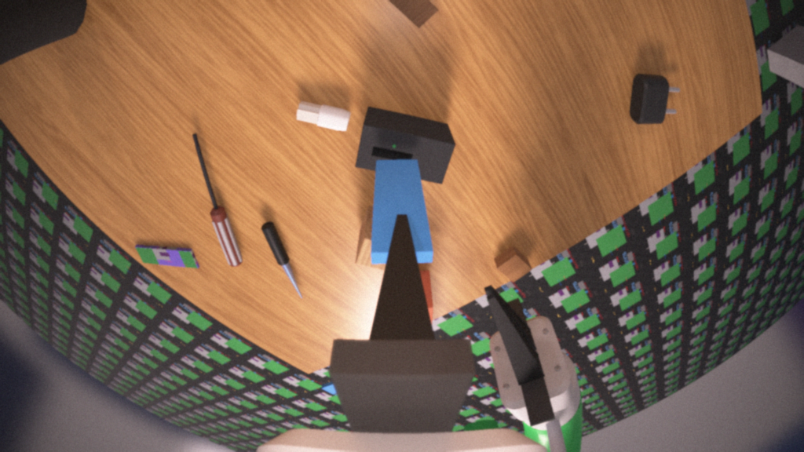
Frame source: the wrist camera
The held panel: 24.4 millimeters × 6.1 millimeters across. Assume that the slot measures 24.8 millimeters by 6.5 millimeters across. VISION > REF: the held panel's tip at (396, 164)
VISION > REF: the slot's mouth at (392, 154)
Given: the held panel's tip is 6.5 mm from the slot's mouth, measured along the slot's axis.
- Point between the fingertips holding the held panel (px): (401, 225)
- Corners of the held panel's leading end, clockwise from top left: (376, 160), (417, 159), (417, 168), (376, 169)
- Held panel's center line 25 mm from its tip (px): (398, 184)
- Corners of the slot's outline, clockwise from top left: (373, 146), (413, 154), (410, 163), (371, 155)
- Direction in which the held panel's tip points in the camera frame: [-0.04, -0.59, 0.81]
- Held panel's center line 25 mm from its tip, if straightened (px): (396, 185)
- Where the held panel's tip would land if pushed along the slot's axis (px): (396, 159)
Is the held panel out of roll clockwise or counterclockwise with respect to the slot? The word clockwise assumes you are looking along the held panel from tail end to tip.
Counterclockwise
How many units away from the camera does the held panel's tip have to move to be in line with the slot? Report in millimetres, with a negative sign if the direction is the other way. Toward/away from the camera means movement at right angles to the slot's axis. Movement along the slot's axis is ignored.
-3
